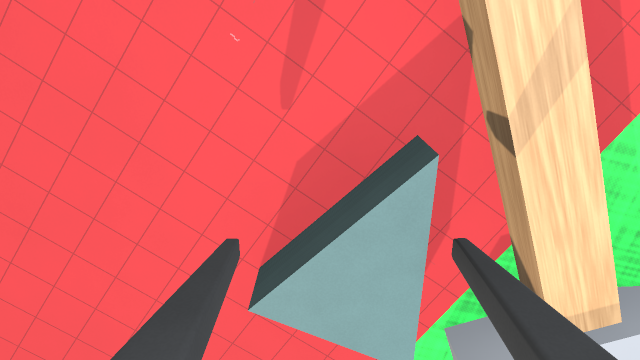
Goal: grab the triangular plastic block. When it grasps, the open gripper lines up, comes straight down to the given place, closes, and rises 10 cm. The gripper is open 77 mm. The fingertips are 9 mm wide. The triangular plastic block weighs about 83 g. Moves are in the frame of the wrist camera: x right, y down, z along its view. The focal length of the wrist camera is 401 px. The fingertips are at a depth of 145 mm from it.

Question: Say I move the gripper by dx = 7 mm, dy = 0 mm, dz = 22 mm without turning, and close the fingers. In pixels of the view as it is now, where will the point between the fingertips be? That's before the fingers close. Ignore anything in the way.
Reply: (359, 238)

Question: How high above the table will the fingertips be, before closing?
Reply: 9 mm

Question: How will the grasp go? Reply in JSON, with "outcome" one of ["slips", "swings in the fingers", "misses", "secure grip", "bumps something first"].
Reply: {"outcome": "secure grip"}
